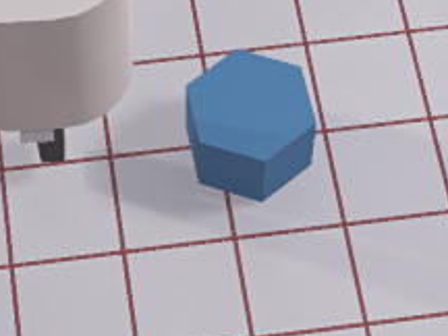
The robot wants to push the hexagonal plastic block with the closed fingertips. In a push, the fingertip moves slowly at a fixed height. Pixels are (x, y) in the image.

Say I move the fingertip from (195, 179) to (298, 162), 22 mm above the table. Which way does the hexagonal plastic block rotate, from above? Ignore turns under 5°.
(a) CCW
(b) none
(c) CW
a
